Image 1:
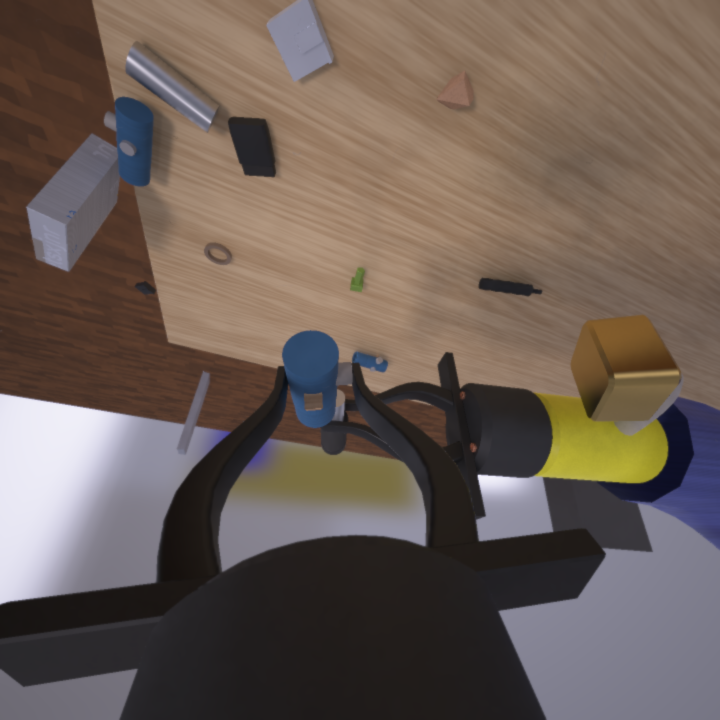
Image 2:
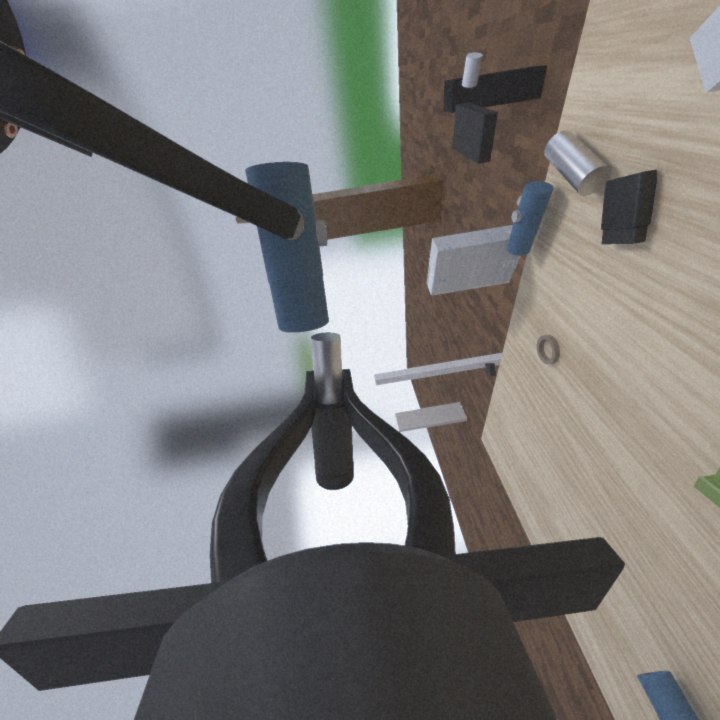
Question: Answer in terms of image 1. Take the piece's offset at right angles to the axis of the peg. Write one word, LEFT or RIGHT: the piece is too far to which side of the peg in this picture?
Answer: LEFT
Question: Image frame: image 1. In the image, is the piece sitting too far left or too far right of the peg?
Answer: Left
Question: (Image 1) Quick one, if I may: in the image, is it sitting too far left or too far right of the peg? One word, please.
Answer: left
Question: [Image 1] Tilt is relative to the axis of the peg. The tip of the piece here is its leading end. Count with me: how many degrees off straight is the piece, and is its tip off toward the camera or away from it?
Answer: 4 degrees, away from the camera.
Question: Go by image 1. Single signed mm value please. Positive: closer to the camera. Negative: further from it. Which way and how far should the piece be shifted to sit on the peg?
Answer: -7
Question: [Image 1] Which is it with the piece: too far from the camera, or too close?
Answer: Too close to the camera, 7 mm.
